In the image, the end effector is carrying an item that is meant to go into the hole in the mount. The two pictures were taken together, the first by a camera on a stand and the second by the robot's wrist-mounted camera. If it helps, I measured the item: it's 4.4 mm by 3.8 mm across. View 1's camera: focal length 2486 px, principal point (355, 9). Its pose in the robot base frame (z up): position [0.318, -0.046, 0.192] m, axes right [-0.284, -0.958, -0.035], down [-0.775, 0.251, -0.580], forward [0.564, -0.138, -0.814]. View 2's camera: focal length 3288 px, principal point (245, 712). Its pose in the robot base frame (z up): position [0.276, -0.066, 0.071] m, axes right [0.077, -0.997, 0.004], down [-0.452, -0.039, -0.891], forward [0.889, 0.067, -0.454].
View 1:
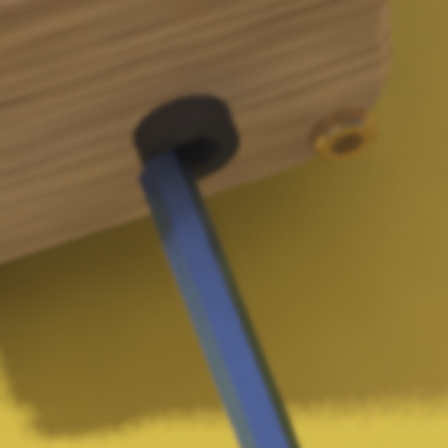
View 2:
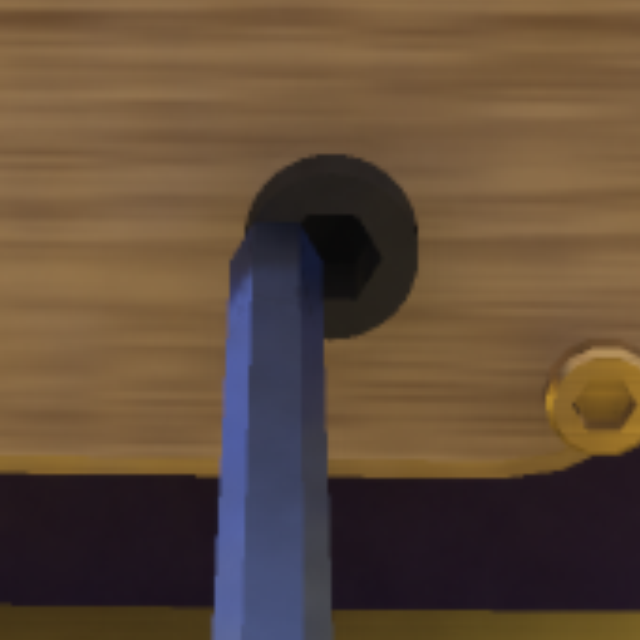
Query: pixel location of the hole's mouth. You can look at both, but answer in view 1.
(192, 154)
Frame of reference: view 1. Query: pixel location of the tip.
(161, 166)
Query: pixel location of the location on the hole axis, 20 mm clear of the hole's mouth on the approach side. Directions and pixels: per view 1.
(269, 356)
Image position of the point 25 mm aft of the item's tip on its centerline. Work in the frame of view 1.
(260, 421)
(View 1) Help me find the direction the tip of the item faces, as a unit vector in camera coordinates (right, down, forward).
[-0.35, -0.75, 0.56]
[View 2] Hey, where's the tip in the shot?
(276, 258)
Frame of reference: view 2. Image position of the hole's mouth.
(331, 257)
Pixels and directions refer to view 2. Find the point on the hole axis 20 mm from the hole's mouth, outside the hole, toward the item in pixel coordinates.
(333, 410)
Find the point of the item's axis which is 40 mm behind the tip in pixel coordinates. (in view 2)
(273, 599)
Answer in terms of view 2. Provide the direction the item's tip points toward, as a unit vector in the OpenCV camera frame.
[0.01, -0.44, 0.90]
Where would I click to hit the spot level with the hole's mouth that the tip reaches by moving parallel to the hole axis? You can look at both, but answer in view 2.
(276, 257)
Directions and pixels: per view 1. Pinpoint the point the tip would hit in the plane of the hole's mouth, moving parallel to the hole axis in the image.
(161, 164)
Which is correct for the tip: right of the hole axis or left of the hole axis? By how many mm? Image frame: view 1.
Left, 2.7 mm
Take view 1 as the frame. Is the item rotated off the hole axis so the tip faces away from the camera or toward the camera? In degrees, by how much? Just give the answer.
Away, 0.5°
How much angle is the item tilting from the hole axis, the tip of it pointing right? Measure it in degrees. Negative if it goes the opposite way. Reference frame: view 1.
-0.5
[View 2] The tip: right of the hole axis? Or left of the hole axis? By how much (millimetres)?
Left, 2.7 mm
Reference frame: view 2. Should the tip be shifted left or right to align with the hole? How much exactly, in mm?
Right, 2.7 mm
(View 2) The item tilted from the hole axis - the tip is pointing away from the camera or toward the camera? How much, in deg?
Away, 0.6°
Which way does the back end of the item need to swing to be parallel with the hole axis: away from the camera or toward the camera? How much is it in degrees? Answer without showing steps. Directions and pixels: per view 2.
Away, 0.6°
